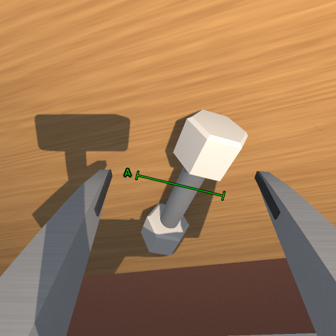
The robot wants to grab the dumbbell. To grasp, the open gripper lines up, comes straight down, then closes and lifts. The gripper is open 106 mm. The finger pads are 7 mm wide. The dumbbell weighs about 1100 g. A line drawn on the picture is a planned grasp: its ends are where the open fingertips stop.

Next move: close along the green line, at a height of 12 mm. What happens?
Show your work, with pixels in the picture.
Open fingertips: (137, 175) and (223, 195)
Way in: clear.
The fingers overlap it by 24 mm from their tips.
Width at the pads: 23 mm
Once gripped, the pads press on it head-on.
Weight: about 1100 g
Center of mass: (182, 194), 1 mm horizontally from the middle of where it's gripped
The pads can hold that.
Answer: It's held firmly, and lifts cleanly.
